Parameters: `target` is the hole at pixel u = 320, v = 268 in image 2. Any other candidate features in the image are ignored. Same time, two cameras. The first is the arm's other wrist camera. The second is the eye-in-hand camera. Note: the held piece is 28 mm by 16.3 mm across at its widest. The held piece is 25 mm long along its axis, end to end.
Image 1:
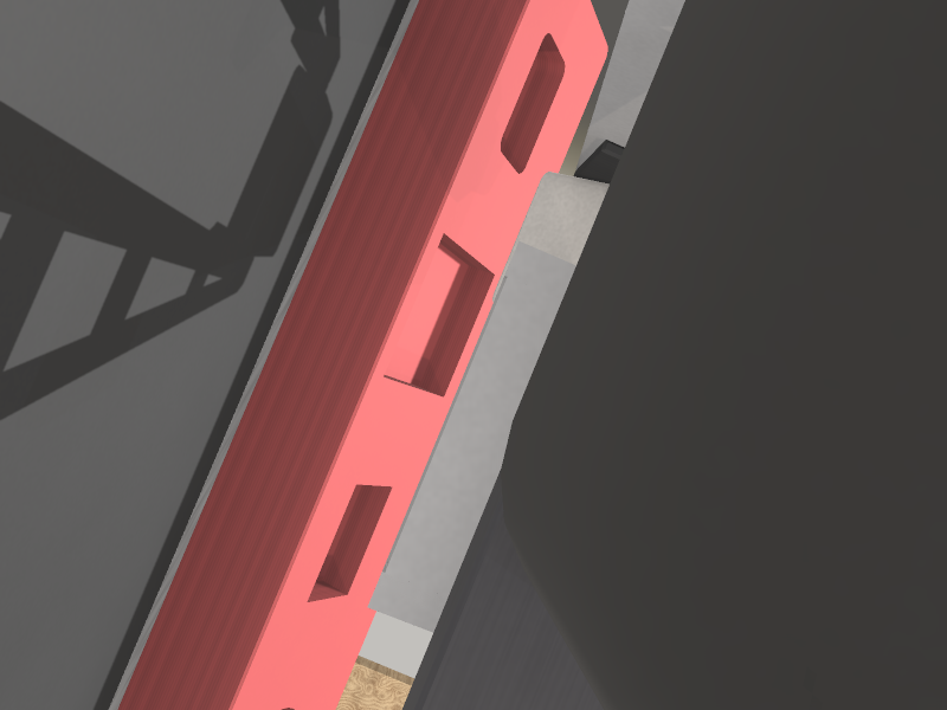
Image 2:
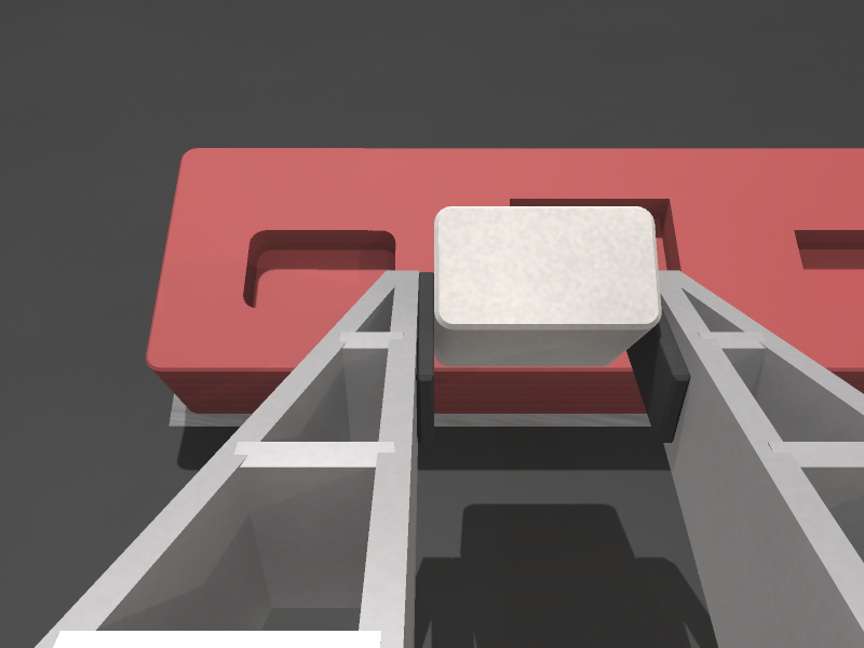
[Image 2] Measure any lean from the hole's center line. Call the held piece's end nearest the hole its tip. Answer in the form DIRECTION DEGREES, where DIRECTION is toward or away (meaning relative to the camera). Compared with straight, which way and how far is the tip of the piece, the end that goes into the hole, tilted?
away 11

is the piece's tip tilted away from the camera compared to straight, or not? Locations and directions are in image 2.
yes

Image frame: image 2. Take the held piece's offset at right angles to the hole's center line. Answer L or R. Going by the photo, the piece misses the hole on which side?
R

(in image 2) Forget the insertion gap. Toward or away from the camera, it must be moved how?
Away from the camera

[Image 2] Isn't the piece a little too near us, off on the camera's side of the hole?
Yes
